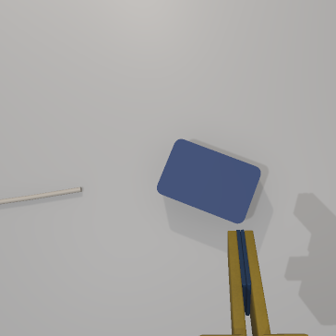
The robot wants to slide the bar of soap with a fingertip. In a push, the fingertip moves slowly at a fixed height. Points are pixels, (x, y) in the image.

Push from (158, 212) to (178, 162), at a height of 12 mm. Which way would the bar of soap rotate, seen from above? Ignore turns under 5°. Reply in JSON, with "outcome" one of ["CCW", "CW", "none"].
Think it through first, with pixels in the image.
In the image, it goes mostly up.
The center of mass is at (209, 181).
The push's line passes left of the center of mass.
Pushing up, left of the center of mass, turns it clockwise.
Answer: {"outcome": "CW"}
